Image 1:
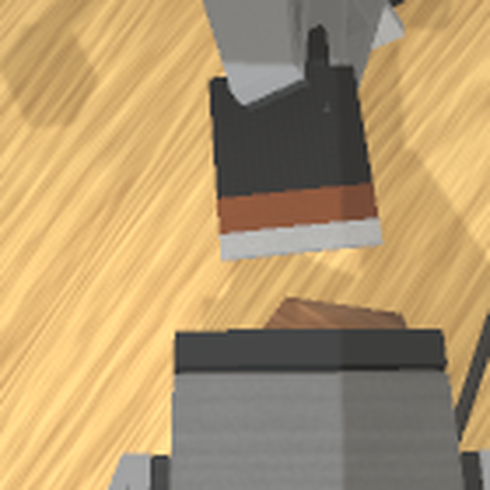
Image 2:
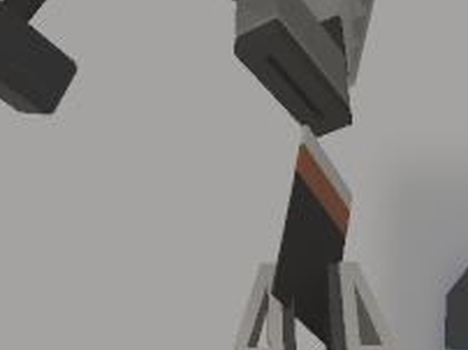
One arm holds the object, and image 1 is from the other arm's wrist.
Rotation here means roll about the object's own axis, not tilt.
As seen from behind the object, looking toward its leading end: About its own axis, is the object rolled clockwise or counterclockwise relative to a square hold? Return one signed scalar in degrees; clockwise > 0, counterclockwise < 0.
-28

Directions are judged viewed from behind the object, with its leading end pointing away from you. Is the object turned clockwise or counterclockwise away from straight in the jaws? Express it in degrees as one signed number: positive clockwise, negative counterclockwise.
-28

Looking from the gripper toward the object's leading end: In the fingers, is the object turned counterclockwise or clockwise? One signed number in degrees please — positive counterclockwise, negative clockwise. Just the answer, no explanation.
28

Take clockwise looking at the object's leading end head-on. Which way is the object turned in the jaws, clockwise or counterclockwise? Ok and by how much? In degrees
Clockwise, 28°
